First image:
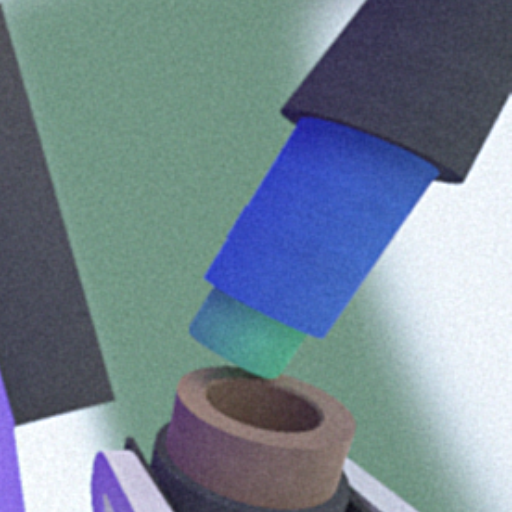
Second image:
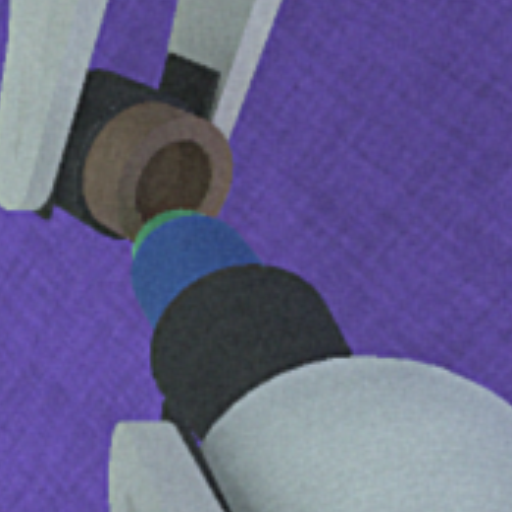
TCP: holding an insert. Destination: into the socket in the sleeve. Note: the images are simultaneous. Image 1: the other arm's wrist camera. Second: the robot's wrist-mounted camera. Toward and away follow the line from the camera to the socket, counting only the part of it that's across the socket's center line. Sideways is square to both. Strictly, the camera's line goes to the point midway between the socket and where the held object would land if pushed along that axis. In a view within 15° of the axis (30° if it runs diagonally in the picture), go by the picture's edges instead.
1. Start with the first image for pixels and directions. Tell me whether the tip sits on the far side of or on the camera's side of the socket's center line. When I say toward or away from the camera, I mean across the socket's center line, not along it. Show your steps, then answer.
The first image: tip at (230, 353), socket at (262, 402)
The second image: tip at (176, 249), socket at (175, 185)
Let g be the gap along the axis, d the offset away from the first image's camera, and s the offset to the right in the first image
s ≈ -5.0 mm
In the first image it looks 5.5 mm out along the axis: 0.9 g + 0.44 d + 0.01 s = 5.5
In the second image it looks 8.2 mm across the axis (down is positive): 0.99 d - 0.16 s = 8.2
Solving: g = 2.5 mm, d = 7.5 mm
=> far side
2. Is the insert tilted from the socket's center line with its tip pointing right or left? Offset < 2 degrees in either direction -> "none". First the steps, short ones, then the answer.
Tip at (230, 353)
30 mm back along its center line: (364, 148)
If it were straight, that would be at (282, 128)
The difference has a component of 87.0 px right
At about 9.35 px/mm, that's 87.0 / 9.35 = 9.3 mm
Its tail end leans asin(9.3 / 30) = 18° that way, so its tip points left
=> left
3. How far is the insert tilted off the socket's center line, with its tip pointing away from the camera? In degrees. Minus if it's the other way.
-14
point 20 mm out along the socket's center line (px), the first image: (301, 252)
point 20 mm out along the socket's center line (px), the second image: (271, 234)
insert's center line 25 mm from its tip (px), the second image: (227, 327)
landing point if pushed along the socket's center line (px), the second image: (165, 243)
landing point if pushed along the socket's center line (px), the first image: (227, 370)
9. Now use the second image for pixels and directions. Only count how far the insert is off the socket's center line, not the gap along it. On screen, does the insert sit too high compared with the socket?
No
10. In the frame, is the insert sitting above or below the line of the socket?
Below
